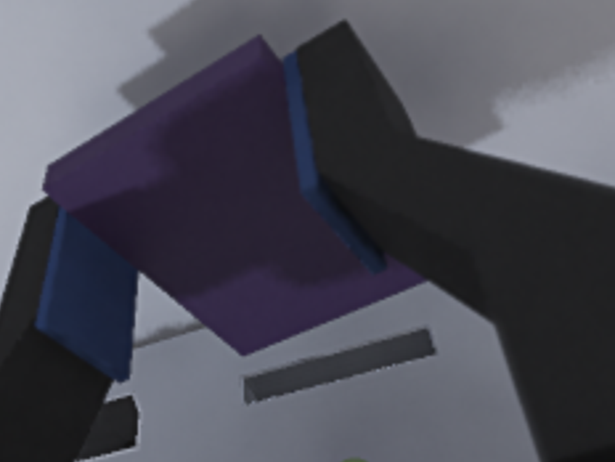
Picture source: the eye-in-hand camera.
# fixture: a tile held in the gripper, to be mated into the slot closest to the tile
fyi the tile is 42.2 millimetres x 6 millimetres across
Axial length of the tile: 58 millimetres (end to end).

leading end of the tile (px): x=332, y=308
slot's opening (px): x=333, y=365
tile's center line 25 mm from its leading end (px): x=262, y=236
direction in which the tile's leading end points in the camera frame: [0.59, 0.59, 0.56]
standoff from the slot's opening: 23.1 mm
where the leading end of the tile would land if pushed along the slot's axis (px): x=366, y=375
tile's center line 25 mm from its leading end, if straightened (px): x=288, y=219
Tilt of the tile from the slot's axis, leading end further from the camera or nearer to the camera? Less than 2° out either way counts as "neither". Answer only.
neither
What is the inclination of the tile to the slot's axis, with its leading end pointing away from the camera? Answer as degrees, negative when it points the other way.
1
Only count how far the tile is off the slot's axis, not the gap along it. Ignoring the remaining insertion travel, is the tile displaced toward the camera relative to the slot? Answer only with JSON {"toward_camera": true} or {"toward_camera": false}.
{"toward_camera": true}
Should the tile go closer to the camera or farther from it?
Farther
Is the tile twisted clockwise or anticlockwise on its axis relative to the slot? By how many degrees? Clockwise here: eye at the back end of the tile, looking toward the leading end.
2° clockwise
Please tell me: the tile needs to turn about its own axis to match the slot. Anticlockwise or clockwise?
anticlockwise
